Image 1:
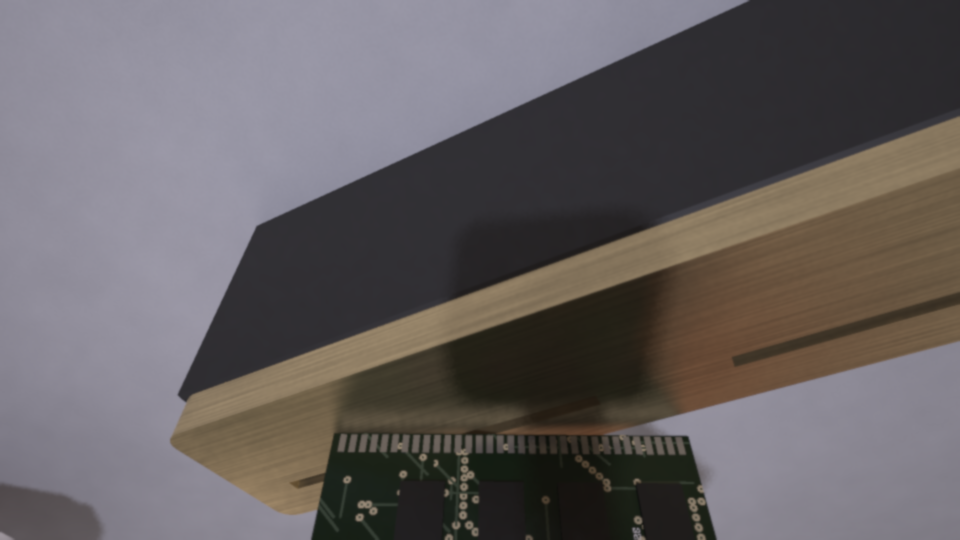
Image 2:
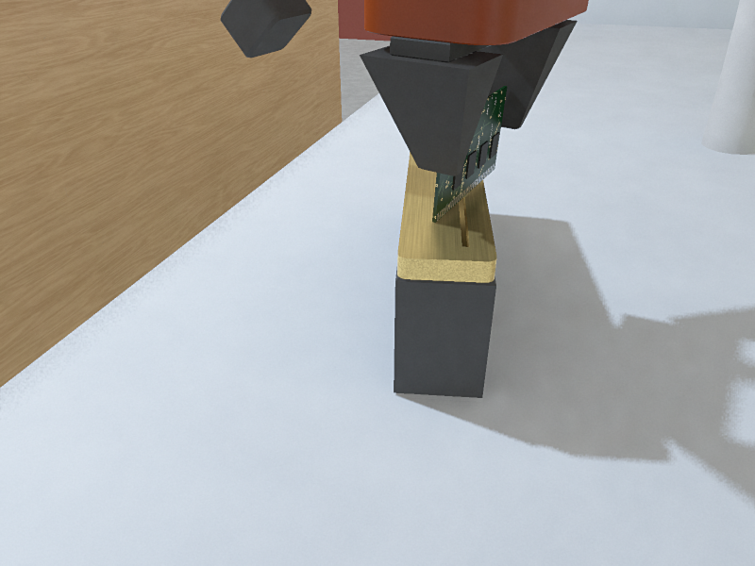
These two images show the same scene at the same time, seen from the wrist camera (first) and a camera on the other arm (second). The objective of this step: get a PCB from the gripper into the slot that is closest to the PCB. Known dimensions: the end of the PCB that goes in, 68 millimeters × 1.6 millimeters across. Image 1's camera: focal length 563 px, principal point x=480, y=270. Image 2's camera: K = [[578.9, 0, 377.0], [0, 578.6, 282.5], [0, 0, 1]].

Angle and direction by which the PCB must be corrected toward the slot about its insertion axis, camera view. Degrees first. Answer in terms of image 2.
26° counterclockwise
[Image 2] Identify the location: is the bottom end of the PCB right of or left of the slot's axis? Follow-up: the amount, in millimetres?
Right, 1 mm
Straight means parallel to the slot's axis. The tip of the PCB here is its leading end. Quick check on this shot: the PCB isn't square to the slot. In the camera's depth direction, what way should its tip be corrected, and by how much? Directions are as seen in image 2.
Toward the camera, 2°
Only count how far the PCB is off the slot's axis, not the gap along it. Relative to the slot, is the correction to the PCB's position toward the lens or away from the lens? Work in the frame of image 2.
Toward the lens
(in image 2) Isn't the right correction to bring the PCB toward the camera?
Yes
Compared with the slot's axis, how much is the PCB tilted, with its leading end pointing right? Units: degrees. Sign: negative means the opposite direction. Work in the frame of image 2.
-2
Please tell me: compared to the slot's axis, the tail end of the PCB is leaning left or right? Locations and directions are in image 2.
Right
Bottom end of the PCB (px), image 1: x=510, y=435
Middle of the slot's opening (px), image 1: x=432, y=446
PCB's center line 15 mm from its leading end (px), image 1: x=512, y=514
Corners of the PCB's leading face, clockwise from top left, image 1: x=340, y=432, x=681, y=435, x=679, y=439, x=342, y=436
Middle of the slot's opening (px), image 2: x=462, y=209
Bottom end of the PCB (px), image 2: x=466, y=193
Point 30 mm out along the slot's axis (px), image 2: x=468, y=144
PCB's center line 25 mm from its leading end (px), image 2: x=472, y=142
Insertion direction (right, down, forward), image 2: [0.00, 0.85, 0.53]
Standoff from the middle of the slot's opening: 1 mm
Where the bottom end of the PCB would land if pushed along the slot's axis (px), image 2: x=465, y=195
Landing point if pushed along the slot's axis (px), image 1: x=510, y=431
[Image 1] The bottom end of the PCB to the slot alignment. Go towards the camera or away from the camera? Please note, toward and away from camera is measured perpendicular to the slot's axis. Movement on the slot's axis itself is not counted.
Away
